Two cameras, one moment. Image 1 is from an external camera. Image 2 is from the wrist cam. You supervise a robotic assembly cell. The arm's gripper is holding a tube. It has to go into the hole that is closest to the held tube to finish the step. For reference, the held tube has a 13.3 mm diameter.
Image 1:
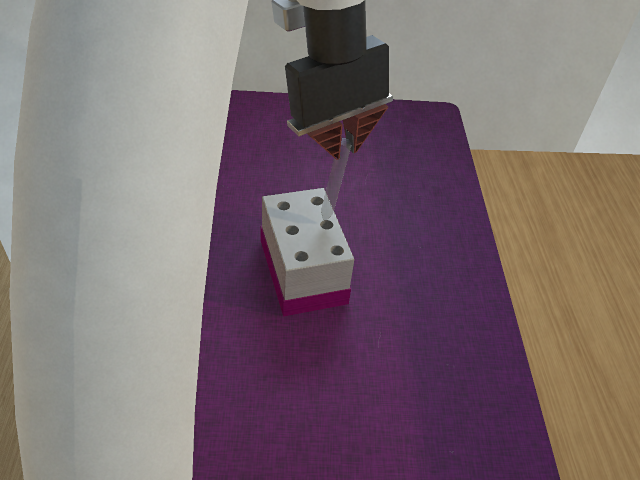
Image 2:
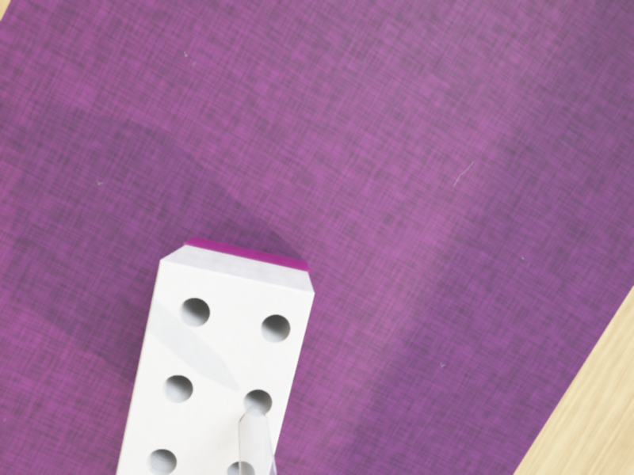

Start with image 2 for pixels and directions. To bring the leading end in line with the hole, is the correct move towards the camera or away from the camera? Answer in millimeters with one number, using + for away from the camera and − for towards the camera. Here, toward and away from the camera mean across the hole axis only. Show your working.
Image 2: leading end at (251, 409), hole at (257, 403)
Image 1: leading end at (324, 220), hole at (326, 224)
Let g be the gap along the axis, d the offset away from image 2's camera, and s the offset to the right in image 2
s ≈ -2.4 mm
In image 2 it looks 2.7 mm out along the axis: 0.51 g + 0.86 d + 0.01 s = 2.7
In image 1 it looks 4.3 mm out along the axis: 0.71 g - 0.63 d + 0.32 s = 4.3
Solving: g = 6.5 mm, d = -0.7 mm
=> 0.7
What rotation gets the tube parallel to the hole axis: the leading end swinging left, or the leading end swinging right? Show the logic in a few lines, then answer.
Leading end at (251, 409)
30 mm back along its center line: (255, 452)
If it were straight, that would be at (246, 452)
The difference has a component of 9.6 px right
At about 2.55 px/mm, that's 9.6 / 2.55 = 3.8 mm
Its tail end leans asin(3.8 / 30) = 7° that way, so its leading end points left
=> Right
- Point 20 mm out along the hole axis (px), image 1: (328, 211)
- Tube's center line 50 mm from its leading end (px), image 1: (334, 184)
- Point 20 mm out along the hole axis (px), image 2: (255, 428)
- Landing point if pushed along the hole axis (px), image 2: (252, 401)
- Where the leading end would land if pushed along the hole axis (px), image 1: (324, 224)
